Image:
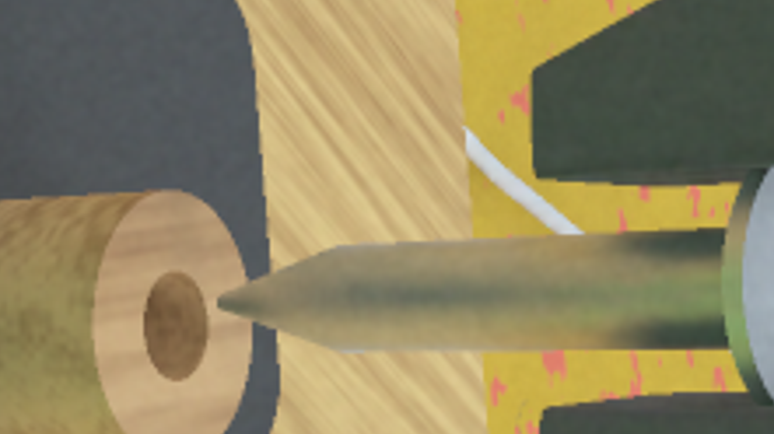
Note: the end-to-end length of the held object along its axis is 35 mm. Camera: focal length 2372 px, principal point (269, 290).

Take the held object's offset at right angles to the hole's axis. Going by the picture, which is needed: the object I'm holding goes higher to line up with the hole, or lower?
lower

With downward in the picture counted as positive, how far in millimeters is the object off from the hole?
-1.2 mm

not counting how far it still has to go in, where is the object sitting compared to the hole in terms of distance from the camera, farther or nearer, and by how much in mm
farther, 2.3 mm

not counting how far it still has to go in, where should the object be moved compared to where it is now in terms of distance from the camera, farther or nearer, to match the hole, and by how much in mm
nearer, 2.3 mm

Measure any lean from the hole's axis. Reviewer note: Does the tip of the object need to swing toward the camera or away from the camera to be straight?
The tip needs to swing 7° toward the camera.

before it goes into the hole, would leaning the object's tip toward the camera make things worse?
no

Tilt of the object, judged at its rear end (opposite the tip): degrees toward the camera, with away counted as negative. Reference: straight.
7°
